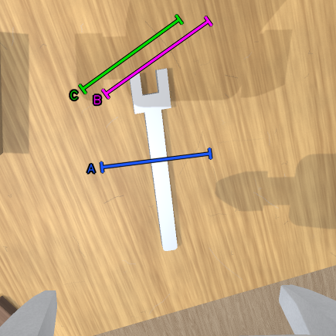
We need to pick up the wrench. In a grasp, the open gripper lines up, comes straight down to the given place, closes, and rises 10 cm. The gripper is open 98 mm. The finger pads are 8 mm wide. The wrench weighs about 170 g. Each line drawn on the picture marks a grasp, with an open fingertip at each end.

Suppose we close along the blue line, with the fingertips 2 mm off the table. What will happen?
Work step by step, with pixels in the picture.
Open fingertips: (101, 167) and (210, 153)
Way in: clear.
The fingers overlap it by 6 mm from their tips.
Width at the pads: 14 mm
Once gripped, the pads press on it head-on.
Weight: about 170 g
Center of mass: (158, 159), 2 mm horizontally from the middle of where it's gripped
The pads can hold that.
Answer: It's held firmly, and lifts cleanly.
